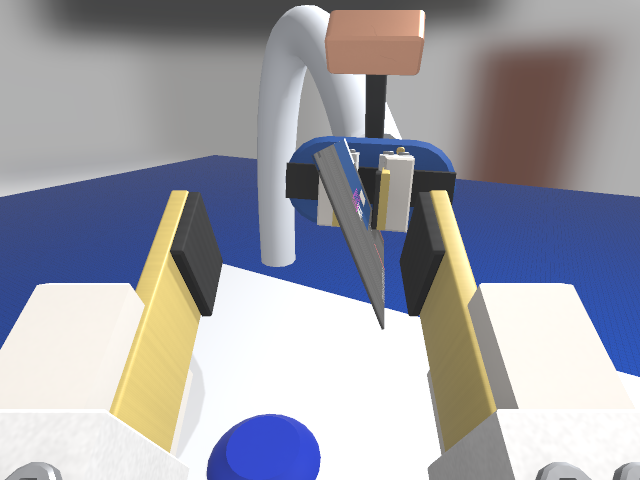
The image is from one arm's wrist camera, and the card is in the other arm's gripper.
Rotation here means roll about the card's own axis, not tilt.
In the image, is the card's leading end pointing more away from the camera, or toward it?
Toward

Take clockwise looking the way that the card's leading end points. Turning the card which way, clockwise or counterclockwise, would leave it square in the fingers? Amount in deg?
24.7 degrees counterclockwise
